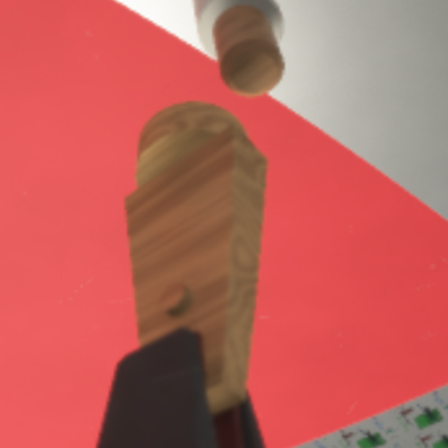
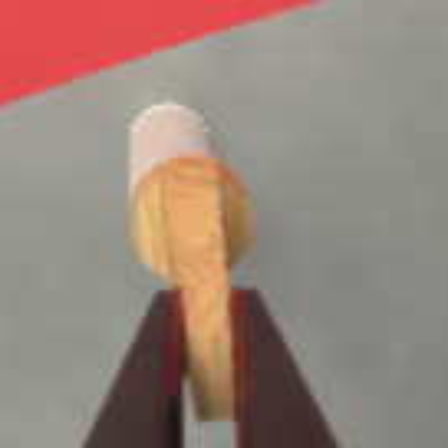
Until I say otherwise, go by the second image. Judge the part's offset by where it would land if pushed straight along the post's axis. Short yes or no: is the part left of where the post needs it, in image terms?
No

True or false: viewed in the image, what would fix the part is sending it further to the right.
False

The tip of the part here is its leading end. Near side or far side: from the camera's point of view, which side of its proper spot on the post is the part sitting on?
Near side

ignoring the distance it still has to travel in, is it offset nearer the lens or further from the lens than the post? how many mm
nearer the lens, 16 mm

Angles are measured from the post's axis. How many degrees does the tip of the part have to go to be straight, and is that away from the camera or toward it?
3°, toward the camera

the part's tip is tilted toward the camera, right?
no
